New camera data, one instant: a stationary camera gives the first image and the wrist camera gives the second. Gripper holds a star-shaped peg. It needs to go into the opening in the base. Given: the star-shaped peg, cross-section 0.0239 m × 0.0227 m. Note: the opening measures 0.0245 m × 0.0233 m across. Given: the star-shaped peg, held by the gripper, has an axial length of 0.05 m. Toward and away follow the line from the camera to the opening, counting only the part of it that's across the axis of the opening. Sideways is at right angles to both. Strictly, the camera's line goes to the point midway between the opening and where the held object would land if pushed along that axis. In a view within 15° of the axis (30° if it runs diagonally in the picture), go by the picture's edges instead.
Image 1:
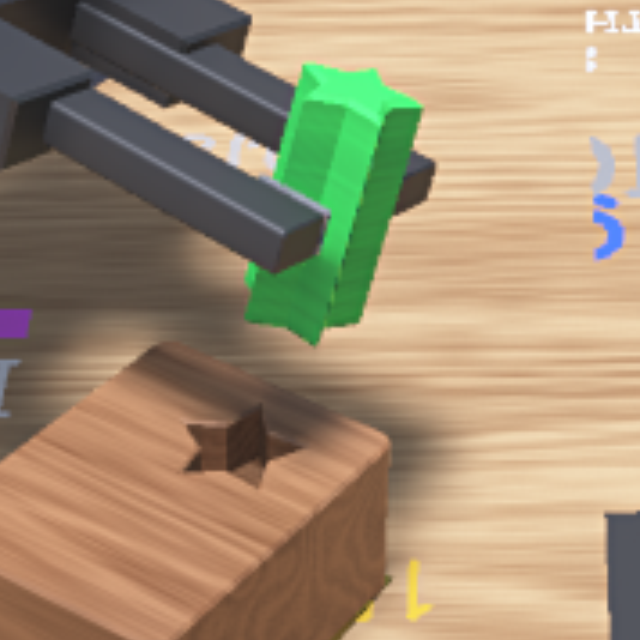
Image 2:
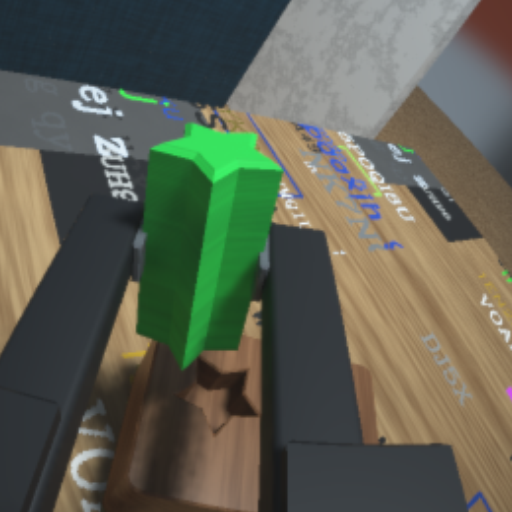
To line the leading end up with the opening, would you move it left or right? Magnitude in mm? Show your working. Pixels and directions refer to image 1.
Leading end at (294, 316), opening at (237, 446)
Gap along the axis ≈ 21.5 mm
Pushed straight in, it lands at (293, 405)
Its miss has a component of 55.8 px right
Scale that way ≈ 5.22 px/mm
Offset = 55.8 / 5.22 = 10.7 mm
Final answer: Left, 10.7 mm

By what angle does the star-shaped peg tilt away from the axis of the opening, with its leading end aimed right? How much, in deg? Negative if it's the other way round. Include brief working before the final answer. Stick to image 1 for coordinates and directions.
Leading end at (294, 316)
30 mm back along its center line: (333, 180)
If it were straight, that would be at (295, 184)
The difference has a component of 37.7 px right
At about 5.43 px/mm, that's 37.7 / 5.43 = 6.9 mm
Its rear end leans asin(6.9 / 30) = 13° that way, so its leading end points left
Final answer: -13

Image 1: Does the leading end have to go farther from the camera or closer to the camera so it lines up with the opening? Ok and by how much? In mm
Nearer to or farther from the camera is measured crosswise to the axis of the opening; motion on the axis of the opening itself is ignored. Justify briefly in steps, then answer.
Image 1: leading end at (294, 316), opening at (237, 446)
Image 2: leading end at (188, 334), opening at (219, 393)
Let g be the gap along the axis, d the offset away from image 1's camera, and s the offset to the right in image 1
s ≈ 10.7 mm
In image 1 it looks 24.5 mm out along the axis: 0.78 g + 0.63 d - 0.01 s = 24.5
In image 2 it looks 6.2 mm out along the axis: 0.55 g - 0.76 d + 0.35 s = 6.2
Solving: g = 21.6 mm, d = 12.4 mm
Final answer: Closer, 12.4 mm

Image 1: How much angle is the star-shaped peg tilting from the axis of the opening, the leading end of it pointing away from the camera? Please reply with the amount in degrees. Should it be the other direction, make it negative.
-6
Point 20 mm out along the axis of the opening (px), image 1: (237, 362)
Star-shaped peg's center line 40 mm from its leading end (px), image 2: (211, 190)
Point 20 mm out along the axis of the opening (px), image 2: (248, 359)
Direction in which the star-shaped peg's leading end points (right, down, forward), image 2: [-0.13, 0.88, 0.45]
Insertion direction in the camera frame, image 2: [-0.33, 0.77, 0.55]
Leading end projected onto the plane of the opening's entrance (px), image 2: (164, 374)

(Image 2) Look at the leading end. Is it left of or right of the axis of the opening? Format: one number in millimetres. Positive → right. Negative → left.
-15.6

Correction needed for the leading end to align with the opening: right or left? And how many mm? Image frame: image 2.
Right, 15.6 mm
